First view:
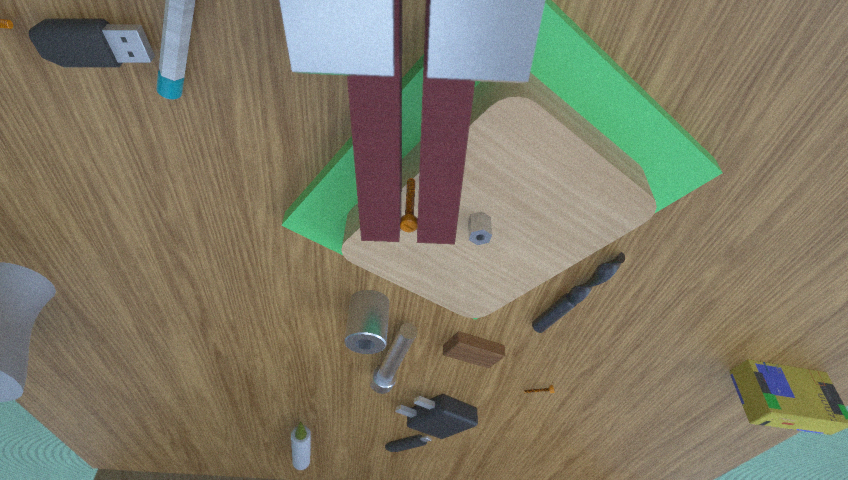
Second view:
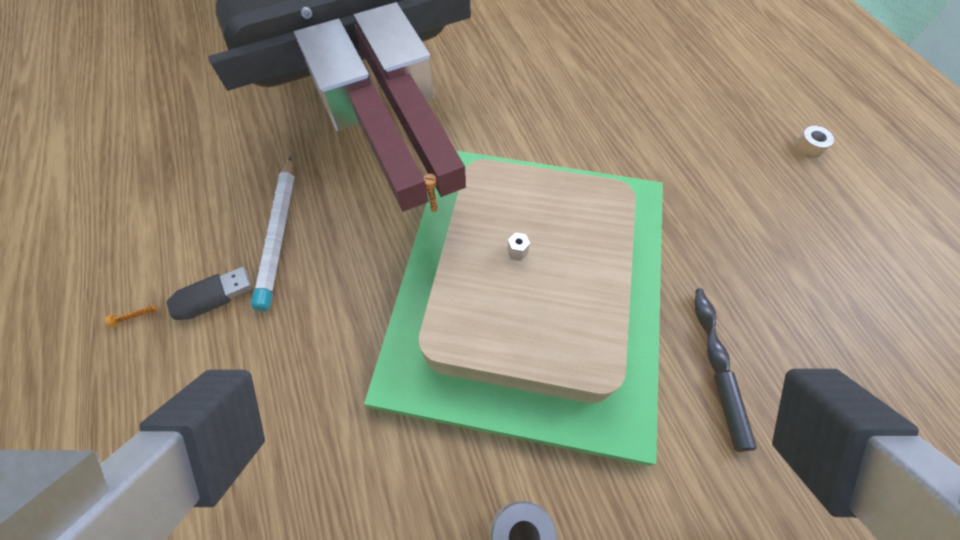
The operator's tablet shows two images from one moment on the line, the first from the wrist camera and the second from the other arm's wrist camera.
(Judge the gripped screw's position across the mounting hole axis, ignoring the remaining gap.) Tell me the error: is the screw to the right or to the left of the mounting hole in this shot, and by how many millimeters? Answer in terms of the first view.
To the left, 25.1 millimeters
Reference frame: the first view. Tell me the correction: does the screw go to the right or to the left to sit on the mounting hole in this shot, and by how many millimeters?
To the right, 25.1 millimeters
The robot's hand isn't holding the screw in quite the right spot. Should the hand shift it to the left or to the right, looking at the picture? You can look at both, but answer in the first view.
It should shift it to the right.
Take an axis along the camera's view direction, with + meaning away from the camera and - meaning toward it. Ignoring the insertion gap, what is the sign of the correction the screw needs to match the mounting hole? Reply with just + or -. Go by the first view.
+
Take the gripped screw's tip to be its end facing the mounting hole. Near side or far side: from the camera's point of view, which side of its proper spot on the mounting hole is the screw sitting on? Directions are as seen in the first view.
Near side
